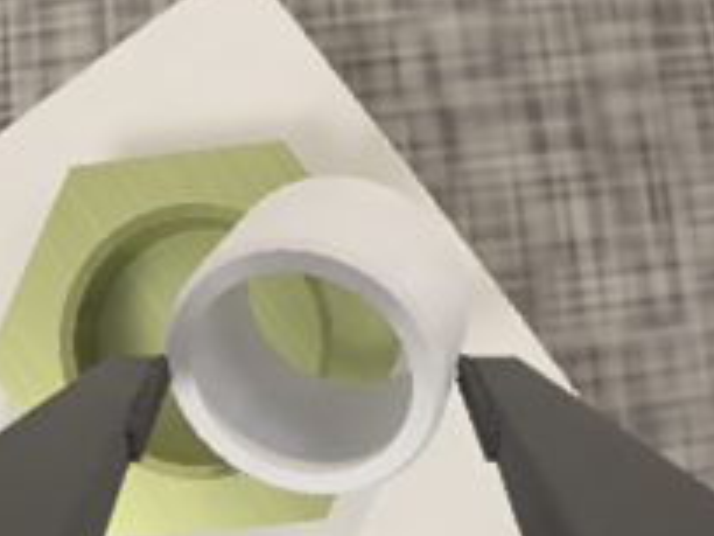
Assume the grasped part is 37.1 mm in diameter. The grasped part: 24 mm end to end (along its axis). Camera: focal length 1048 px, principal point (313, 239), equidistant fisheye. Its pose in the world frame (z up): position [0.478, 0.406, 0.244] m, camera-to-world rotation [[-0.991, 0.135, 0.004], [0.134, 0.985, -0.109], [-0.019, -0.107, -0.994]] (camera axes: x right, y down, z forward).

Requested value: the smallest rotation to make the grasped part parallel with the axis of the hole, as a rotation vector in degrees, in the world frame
[26, -18, 0]
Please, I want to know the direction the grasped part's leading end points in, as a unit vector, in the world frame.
[-0.30, -0.43, -0.85]
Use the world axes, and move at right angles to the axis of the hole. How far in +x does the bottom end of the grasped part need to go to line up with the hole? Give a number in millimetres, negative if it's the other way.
+24.8
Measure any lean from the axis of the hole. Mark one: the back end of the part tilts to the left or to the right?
left
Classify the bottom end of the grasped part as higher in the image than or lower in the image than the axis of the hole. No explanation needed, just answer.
higher
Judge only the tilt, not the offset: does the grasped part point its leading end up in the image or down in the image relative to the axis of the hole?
up
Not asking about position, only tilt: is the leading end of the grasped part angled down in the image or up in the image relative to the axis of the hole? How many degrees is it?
up, 28°
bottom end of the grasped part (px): (343, 297)
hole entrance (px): (194, 341)
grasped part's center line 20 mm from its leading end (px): (307, 362)
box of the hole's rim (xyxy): [70, 215, 321, 467]
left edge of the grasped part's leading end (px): (223, 284)
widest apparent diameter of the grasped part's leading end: 253 px
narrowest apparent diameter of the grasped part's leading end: 222 px
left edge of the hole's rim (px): (70, 339)
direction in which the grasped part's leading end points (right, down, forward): [0.26, -0.37, 0.89]
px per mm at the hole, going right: 6.1
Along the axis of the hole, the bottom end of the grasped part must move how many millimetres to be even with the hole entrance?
Hard to tell from nearly end-on: roughly 6 to 24 mm. A side view would settle it.
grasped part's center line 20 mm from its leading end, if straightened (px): (345, 289)
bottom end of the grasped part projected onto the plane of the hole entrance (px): (342, 303)
